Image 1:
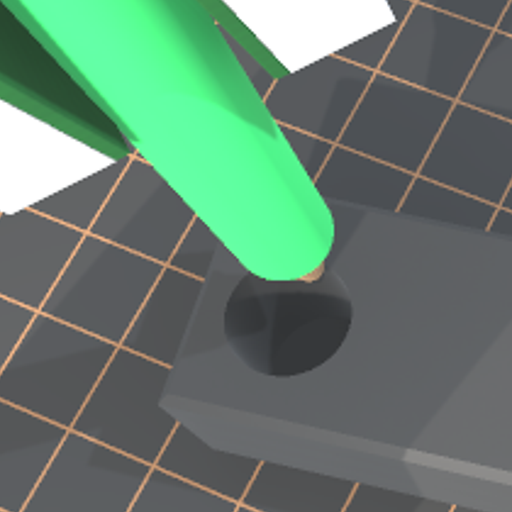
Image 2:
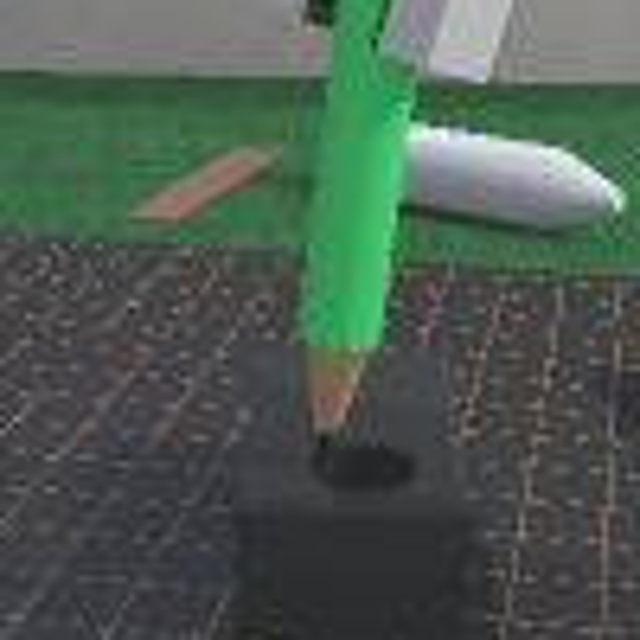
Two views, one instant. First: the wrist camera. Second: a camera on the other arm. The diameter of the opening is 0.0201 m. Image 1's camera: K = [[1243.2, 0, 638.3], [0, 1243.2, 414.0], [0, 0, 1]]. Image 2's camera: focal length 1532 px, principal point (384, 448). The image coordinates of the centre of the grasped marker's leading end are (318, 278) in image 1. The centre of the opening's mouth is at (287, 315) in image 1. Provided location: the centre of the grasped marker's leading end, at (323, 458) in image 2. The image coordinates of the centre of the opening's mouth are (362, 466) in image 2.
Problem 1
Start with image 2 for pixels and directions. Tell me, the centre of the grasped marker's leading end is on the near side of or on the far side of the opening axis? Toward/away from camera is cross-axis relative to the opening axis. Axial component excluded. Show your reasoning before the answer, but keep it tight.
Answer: Image 2: bottom at (323, 458), opening at (362, 466)
Image 1: bottom at (318, 278), opening at (287, 315)
Let g be the gap along the axis, d the offset away from image 2's camera, and s the offset to the right in image 2
s ≈ -7.0 mm
In image 2 it looks 1.3 mm out along the axis: 0.91 g + 0.42 d + 0.01 s = 1.3
In image 1 it looks 2.0 mm out along the axis: 0.47 g - 0.69 d - 0.55 s = 2.0
Solving: g = 0.2 mm, d = 2.8 mm
Answer: far side

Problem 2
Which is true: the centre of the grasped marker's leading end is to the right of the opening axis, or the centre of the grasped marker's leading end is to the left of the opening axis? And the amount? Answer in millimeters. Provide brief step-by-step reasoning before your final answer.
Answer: Bottom at (323, 458), opening at (362, 466)
Gap along the axis ≈ 0.2 mm
Pushed straight in, it lands at (323, 459)
Its miss has a component of 39.4 px left
Scale that way ≈ 5.64 px/mm
Offset = 39.4 / 5.64 = 7.0 mm
Answer: 7.0 mm left

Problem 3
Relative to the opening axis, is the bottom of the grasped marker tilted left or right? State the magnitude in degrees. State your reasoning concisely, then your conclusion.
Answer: Bottom at (323, 458)
50 mm back along its center line: (359, 179)
If it were straight, that would be at (326, 181)
The difference has a component of 32.6 px right
At about 6.02 px/mm, that's 32.6 / 6.02 = 5.4 mm
Its rear end leans asin(5.4 / 50) = 6° that way, so its bottom points left
Answer: 6 degrees left

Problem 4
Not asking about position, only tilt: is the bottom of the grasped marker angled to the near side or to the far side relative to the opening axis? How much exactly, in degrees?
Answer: 5 degrees to the near side

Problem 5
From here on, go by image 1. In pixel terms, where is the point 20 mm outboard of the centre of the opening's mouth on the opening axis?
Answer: (246, 261)

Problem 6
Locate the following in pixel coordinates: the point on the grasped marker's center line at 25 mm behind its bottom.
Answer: (277, 225)

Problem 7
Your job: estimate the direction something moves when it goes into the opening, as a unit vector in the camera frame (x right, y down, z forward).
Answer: [0.02, 0.31, 0.95]

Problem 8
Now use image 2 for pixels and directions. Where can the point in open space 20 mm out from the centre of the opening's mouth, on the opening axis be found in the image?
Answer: (364, 360)

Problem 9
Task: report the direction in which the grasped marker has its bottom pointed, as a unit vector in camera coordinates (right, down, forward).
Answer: [-0.13, 0.94, 0.32]

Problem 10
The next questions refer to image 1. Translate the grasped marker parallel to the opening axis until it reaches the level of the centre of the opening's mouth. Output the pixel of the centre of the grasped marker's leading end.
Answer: (318, 279)

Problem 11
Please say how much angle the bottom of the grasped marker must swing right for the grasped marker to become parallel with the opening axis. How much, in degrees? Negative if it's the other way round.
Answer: 3
